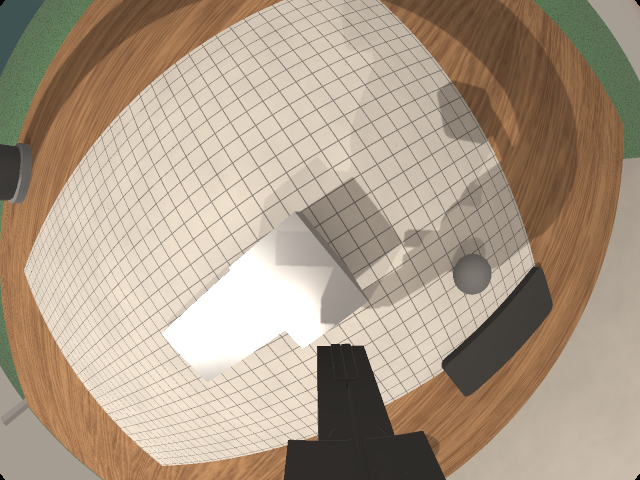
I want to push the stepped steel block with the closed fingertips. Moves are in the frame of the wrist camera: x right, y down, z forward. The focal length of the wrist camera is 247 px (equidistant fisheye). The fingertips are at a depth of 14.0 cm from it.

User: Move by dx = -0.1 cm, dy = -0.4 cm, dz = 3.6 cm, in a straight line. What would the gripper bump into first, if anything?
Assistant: Nothing
